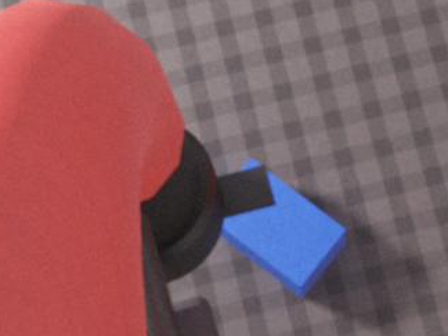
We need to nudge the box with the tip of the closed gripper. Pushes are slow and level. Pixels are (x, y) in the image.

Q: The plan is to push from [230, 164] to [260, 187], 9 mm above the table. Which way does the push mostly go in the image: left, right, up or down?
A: right

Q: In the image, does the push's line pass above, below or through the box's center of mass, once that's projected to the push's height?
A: Above it

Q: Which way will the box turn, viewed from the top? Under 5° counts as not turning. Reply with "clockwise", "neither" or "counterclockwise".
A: clockwise
